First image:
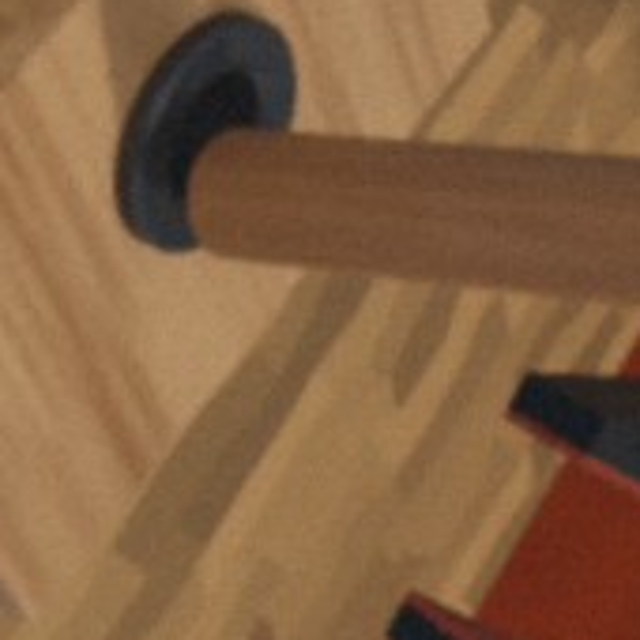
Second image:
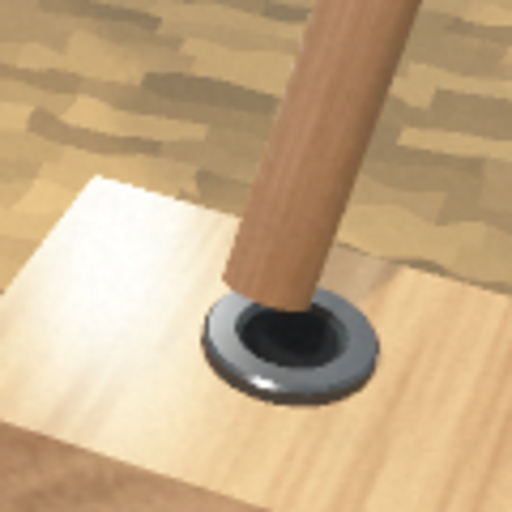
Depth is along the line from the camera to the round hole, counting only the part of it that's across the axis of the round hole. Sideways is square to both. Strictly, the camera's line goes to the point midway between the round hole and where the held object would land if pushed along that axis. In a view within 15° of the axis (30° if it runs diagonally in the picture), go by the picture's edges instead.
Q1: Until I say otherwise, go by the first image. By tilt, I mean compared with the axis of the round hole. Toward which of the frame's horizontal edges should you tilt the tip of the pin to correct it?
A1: Toward the top edge
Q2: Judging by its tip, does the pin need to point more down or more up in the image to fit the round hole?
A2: up
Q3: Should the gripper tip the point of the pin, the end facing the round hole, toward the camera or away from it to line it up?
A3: Toward the camera
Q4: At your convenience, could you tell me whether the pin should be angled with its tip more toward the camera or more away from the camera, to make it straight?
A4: Toward
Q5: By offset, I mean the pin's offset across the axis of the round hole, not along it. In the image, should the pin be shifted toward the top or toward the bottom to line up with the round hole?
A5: Toward the top
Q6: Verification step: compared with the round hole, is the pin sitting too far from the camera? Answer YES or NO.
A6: NO
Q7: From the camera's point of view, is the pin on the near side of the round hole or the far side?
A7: The near side.
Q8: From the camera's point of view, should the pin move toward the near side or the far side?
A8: Toward the far side.
